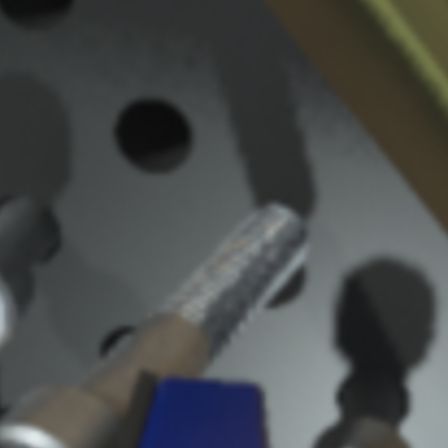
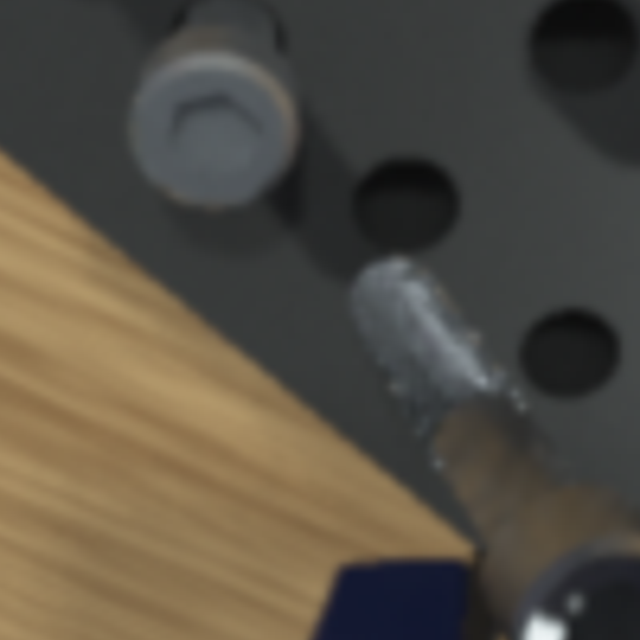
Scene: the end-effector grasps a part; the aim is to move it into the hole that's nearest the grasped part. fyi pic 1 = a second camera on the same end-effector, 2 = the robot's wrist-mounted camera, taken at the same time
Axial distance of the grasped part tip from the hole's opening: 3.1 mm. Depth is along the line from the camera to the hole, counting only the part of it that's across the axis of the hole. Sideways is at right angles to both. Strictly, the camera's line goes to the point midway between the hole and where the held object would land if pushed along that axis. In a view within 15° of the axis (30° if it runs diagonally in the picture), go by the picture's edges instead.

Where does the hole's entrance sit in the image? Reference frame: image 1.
(267, 272)
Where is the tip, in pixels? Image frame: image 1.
(279, 235)
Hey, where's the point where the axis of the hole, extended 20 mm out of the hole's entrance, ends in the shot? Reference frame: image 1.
(223, 385)
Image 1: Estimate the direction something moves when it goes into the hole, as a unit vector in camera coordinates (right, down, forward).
[0.12, -0.38, 0.92]
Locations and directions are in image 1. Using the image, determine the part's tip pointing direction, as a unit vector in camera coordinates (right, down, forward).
[0.35, -0.37, 0.86]
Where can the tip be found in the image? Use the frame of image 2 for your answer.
(391, 298)
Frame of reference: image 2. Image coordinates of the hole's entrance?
(406, 205)
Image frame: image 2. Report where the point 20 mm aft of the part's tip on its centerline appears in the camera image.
(483, 437)
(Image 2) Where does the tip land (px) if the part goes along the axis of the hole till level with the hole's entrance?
(390, 278)
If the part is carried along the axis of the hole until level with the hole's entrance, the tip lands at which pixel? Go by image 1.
(284, 221)
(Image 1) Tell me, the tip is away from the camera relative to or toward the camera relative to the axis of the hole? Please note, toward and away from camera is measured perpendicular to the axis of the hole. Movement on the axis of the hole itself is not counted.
Toward
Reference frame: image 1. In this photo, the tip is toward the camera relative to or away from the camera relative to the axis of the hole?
Toward
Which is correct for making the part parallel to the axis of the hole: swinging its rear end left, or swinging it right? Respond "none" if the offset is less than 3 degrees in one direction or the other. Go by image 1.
Right
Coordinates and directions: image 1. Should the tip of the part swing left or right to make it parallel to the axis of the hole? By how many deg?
Left, 12 degrees
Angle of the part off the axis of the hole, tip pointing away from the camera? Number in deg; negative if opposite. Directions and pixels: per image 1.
-6
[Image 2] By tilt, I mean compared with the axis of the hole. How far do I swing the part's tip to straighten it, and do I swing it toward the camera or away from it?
2°, toward the camera
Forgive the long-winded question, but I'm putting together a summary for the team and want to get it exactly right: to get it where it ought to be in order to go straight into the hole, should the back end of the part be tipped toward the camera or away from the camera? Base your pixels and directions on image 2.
Away
